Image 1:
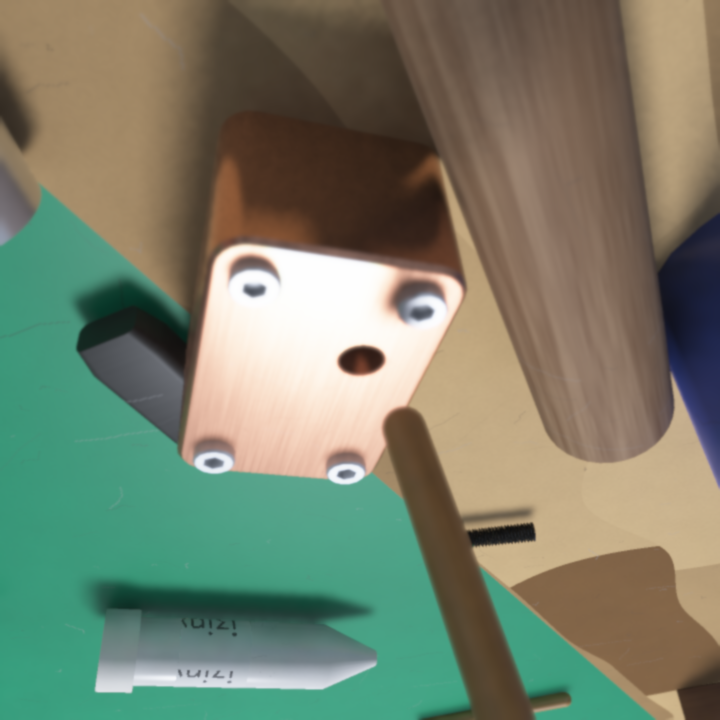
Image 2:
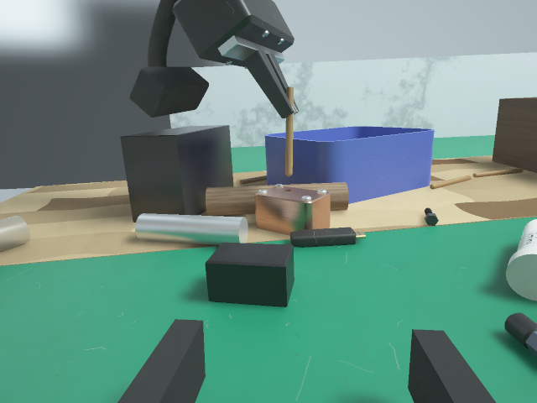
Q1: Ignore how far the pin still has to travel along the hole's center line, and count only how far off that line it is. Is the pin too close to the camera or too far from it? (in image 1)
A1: Too close

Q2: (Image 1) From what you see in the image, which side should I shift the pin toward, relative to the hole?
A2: The left

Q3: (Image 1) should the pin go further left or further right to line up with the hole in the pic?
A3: further left

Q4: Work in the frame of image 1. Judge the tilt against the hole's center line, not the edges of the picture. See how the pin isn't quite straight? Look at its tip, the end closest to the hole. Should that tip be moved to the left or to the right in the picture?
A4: Right
